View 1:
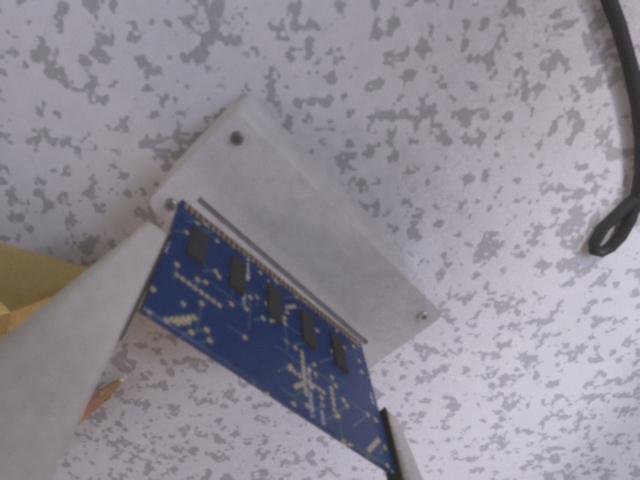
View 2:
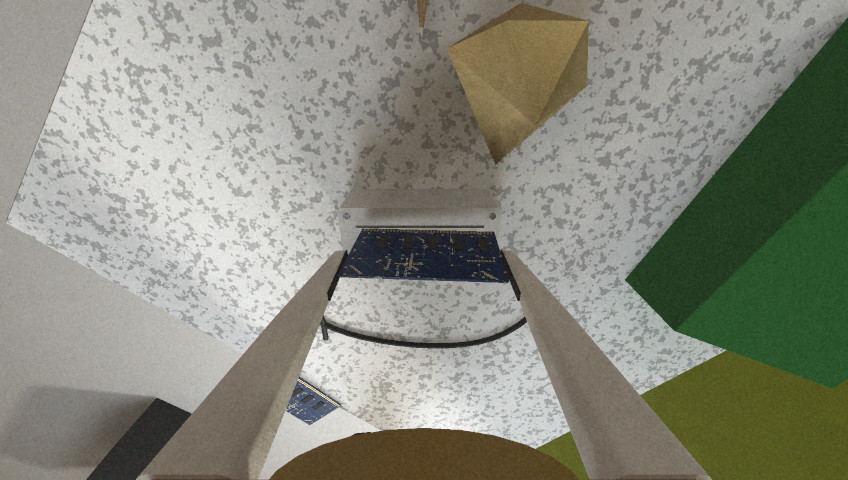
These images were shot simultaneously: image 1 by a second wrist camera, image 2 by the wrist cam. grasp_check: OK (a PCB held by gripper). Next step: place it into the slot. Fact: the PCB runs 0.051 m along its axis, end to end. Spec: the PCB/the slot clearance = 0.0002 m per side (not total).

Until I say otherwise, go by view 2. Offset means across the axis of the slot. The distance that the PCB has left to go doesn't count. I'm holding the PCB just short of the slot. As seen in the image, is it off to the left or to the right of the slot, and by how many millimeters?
To the right, 4.7 mm
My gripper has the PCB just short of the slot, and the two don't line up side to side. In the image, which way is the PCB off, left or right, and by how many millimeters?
Right, 4.7 mm
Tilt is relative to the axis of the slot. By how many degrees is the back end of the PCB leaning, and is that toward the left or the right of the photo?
3°, toward the left.
